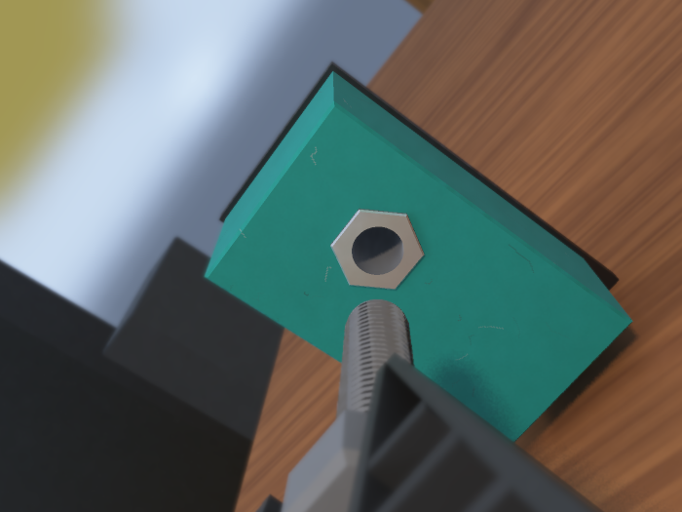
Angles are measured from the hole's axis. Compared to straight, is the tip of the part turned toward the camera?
No
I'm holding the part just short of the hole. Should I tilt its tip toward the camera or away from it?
Toward the camera.
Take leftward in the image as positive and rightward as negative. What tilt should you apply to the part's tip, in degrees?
2°
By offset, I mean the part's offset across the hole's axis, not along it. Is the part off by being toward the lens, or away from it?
Toward the lens, 2.5 mm.
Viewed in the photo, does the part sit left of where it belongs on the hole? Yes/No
Yes
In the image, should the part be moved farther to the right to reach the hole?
Yes
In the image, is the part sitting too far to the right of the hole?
No
